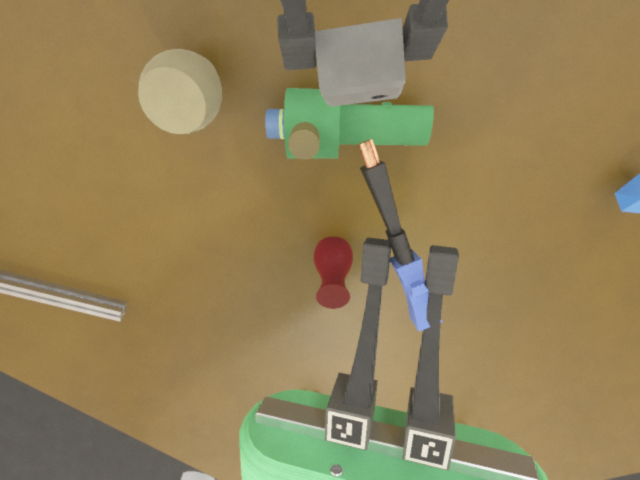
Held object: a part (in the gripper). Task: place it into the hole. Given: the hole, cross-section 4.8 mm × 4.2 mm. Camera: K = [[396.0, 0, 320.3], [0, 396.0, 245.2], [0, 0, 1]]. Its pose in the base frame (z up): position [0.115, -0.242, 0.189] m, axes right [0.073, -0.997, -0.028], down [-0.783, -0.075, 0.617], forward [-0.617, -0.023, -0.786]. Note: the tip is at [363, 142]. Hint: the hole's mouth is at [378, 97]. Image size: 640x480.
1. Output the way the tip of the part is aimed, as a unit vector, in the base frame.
[0.86, 0.44, -0.27]
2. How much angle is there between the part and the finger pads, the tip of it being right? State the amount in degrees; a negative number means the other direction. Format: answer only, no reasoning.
-23
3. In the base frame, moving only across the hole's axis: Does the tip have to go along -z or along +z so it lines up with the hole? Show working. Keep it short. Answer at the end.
Move right ≈ 5.1 mm, along [0.22, -0.97, 0.04]
Move farther from the camera ≈ -7.0 mm, along [-0.47, -0.15, -0.87]
z: 5.1 × 0.04 + -7.0 × -0.87 = 6.3 mm
Answer: +z
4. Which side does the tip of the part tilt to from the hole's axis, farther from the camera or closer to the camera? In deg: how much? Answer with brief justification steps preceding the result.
If it were straight, the part would be seen about 84° from end-on
It's seen about 97° from end-on
Its tail end leans 97 - 84 = 13° farther from the camera, so its tip points closer to the camera
Answer: 13° closer
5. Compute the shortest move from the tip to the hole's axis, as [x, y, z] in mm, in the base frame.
[4.5, -4.0, 6.3]
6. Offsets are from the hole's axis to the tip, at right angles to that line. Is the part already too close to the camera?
No
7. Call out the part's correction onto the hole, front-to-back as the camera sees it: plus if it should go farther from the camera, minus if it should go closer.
-7.0 mm
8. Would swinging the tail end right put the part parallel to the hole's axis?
No
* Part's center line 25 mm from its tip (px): [389, 216]
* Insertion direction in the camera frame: [-0.10, -0.98, -0.14]
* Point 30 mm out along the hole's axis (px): [386, 204]
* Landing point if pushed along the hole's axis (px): [360, 104]
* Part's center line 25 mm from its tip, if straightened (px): [370, 224]
